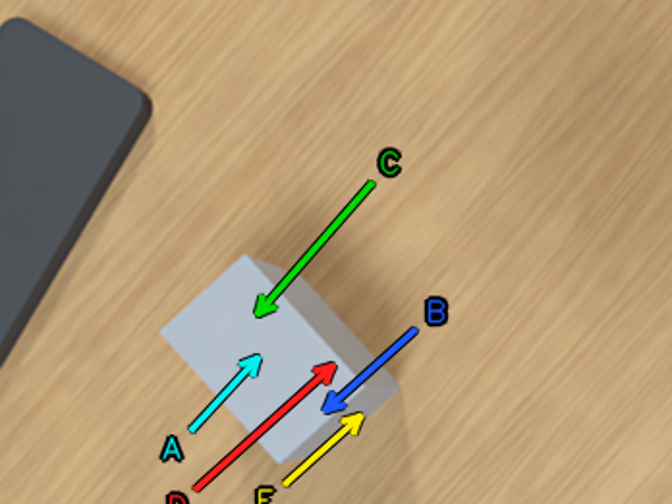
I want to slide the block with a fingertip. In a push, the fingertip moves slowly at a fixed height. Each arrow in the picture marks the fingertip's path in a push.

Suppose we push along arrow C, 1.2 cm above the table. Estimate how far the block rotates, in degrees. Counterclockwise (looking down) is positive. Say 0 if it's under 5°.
34
